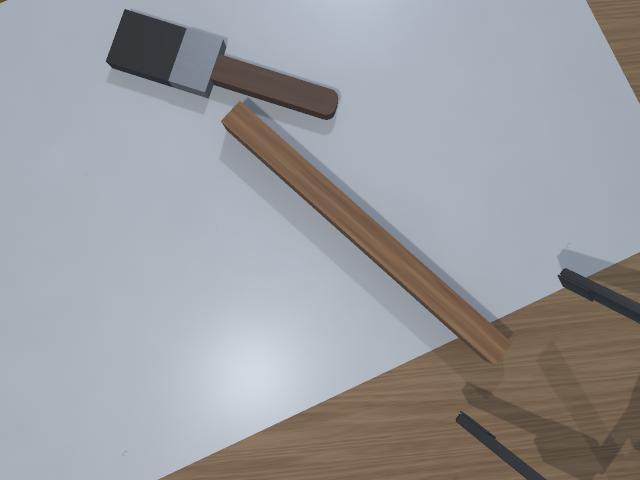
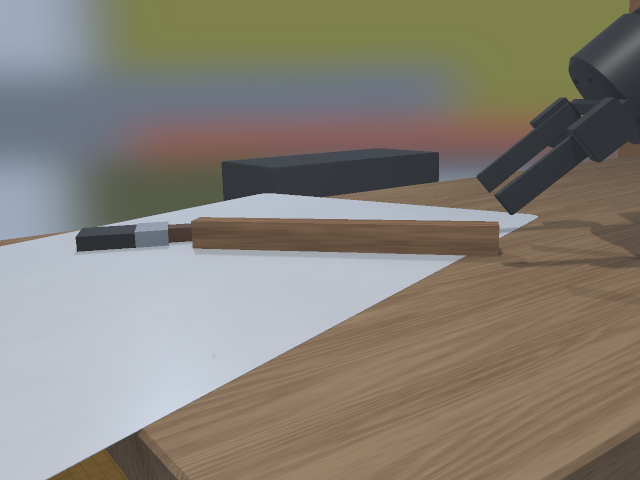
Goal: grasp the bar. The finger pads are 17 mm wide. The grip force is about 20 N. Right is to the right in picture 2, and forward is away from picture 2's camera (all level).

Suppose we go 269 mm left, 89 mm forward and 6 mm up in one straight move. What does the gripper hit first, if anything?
Nothing
